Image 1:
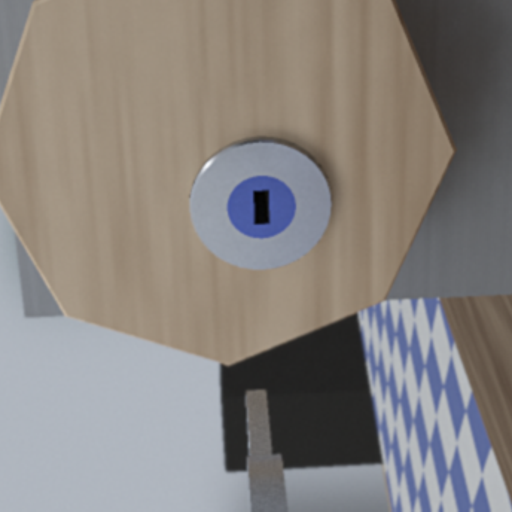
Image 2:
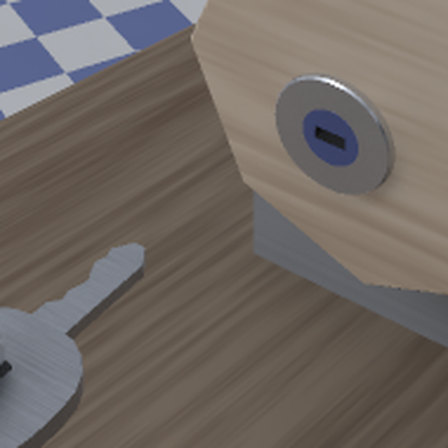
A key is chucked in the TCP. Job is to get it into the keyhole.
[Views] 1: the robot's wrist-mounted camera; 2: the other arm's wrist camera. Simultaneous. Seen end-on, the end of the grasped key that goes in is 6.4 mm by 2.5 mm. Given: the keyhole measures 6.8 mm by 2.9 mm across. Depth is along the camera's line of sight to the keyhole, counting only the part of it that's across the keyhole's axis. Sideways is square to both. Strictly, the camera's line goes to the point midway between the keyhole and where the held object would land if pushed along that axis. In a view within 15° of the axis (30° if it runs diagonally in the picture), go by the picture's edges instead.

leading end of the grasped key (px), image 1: (255, 396)
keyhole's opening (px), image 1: (261, 207)
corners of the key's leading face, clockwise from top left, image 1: (246, 390), (264, 389), (265, 401), (246, 402)
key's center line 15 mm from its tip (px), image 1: (262, 477)
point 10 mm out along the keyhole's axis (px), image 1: (264, 233)
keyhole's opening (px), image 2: (330, 138)
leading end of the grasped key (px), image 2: (140, 251)
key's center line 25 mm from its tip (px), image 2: (17, 356)
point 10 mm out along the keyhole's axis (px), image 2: (299, 167)
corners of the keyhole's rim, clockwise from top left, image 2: (315, 125), (346, 138), (345, 150), (314, 137)
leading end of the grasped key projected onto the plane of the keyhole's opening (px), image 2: (302, 111)
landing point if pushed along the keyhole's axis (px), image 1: (243, 240)

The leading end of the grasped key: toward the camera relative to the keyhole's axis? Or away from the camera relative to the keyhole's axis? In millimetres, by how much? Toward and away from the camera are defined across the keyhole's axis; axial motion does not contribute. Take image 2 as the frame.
away, 0.8 mm

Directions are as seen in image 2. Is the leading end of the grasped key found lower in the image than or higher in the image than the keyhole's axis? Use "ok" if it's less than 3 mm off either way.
higher

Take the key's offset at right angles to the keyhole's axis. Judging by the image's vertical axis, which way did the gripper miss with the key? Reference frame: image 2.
Up

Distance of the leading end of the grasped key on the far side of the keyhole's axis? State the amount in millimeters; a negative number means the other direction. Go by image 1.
6.2

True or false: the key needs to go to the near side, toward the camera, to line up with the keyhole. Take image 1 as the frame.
True
